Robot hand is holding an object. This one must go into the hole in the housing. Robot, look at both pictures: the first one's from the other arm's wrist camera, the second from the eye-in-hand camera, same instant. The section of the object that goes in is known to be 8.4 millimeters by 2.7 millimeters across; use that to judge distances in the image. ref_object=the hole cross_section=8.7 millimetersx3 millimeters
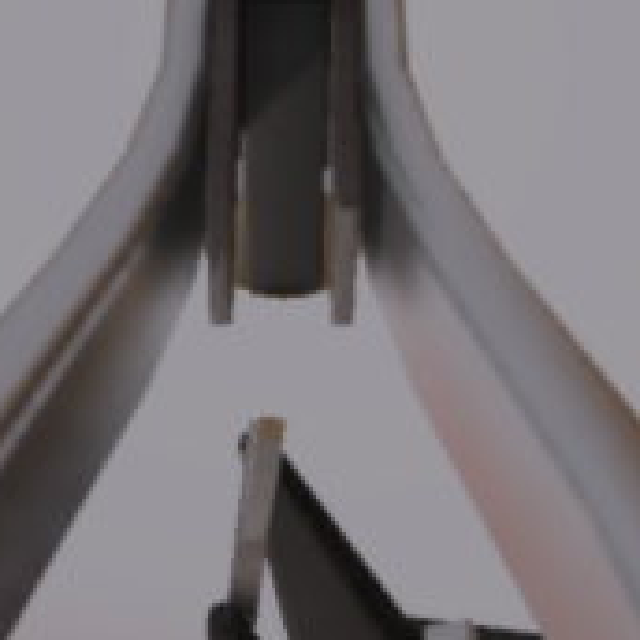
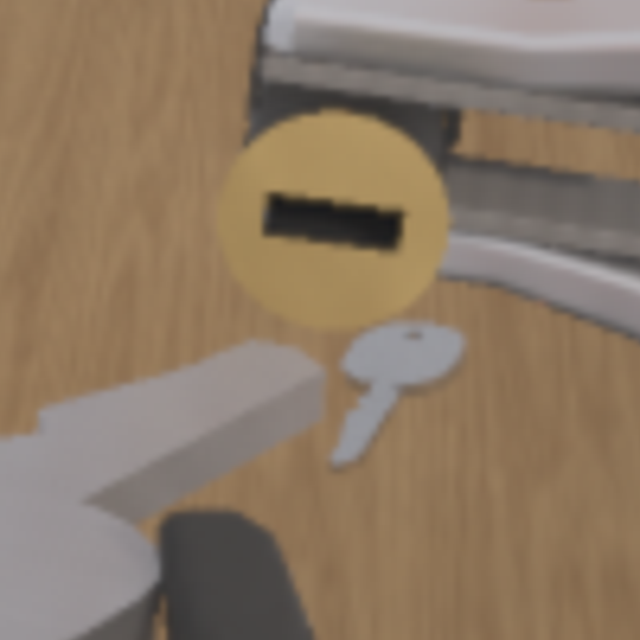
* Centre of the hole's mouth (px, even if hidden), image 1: (282, 238)
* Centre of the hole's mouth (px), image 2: (332, 222)
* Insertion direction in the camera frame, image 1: [0.03, -0.76, -0.65]
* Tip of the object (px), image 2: (273, 368)
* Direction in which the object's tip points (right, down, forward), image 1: [0.10, -0.48, -0.87]
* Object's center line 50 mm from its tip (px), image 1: (248, 540)
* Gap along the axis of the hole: 29.9 mm
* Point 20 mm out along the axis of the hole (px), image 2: (313, 328)
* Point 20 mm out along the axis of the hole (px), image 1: (281, 380)
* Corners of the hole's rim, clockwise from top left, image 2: (266, 190), (405, 209), (399, 254), (260, 234)
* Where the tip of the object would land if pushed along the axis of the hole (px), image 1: (271, 224)
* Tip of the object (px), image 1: (270, 429)
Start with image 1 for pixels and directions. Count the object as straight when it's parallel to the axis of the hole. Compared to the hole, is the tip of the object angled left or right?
Right.
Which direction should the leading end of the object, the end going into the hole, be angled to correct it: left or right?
left
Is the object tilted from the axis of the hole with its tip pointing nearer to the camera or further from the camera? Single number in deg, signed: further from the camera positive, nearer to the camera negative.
-21
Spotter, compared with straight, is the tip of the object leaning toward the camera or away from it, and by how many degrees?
Toward the camera, 21°
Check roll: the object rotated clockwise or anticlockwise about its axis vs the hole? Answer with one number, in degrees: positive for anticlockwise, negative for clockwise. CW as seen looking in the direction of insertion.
5
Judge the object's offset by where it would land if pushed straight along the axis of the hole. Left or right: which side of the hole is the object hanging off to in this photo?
left
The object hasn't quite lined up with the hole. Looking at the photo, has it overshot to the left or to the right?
It has overshot to the left.
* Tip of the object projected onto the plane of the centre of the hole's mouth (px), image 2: (307, 204)
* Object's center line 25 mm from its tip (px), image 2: (48, 483)
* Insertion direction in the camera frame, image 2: [0.25, -0.30, 0.92]
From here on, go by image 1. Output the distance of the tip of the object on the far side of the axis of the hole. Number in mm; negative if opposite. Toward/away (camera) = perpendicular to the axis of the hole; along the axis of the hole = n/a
1.7
